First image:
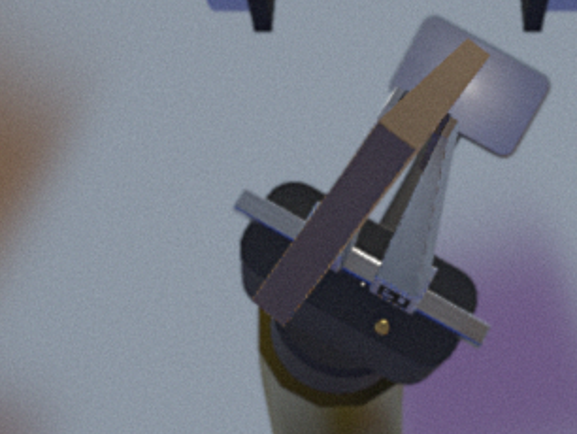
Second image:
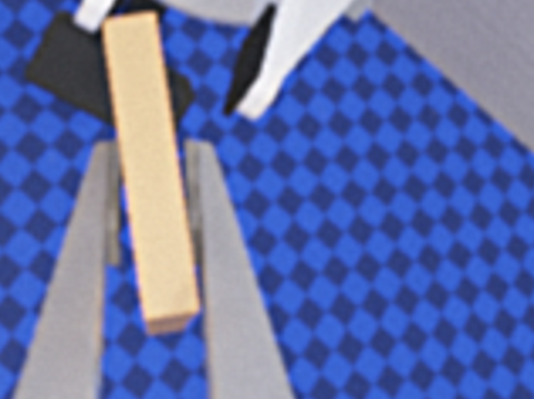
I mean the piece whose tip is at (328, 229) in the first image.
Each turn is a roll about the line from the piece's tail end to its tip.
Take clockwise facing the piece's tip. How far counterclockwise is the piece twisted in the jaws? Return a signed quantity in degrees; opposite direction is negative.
-8
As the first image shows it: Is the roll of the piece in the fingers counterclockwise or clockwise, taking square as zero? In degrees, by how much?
clockwise, 8°
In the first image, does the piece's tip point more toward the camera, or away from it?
toward
